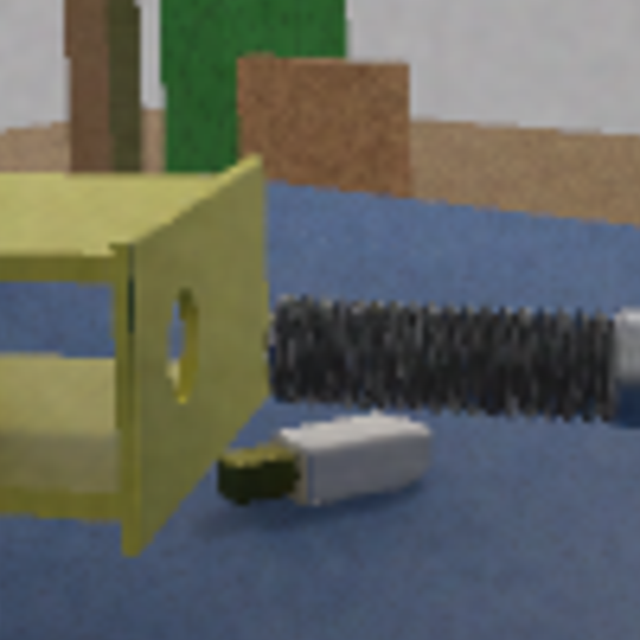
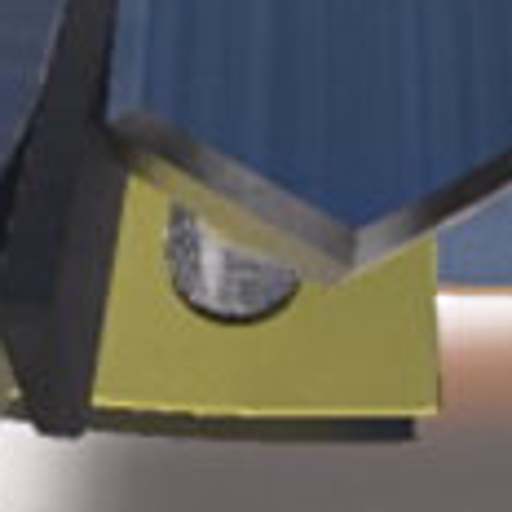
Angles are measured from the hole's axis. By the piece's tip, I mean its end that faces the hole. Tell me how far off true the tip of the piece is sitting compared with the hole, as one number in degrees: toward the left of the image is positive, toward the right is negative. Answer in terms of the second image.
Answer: 4°
